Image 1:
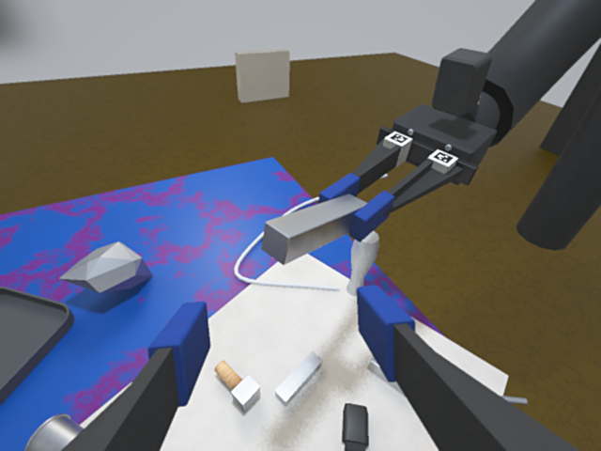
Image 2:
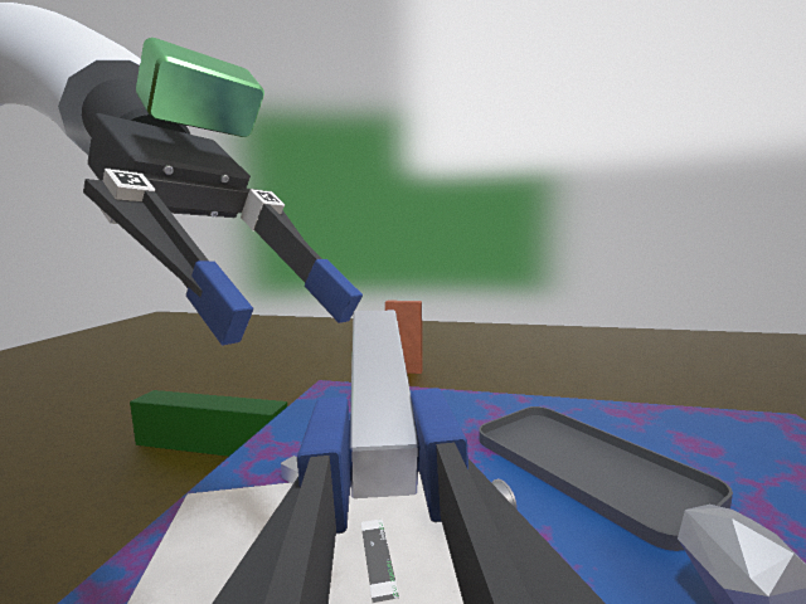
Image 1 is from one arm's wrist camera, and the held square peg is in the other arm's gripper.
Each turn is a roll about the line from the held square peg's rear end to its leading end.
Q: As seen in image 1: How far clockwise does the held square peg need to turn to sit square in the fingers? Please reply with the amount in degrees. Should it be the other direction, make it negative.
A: 4
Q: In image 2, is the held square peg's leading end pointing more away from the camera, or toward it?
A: away
